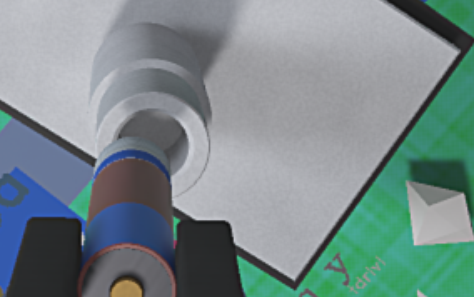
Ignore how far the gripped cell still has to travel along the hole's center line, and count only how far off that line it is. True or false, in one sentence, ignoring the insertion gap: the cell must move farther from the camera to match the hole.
True, it must move farther from the camera.
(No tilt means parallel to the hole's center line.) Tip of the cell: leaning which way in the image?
Right
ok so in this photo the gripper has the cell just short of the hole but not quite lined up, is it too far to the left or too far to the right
too far to the left
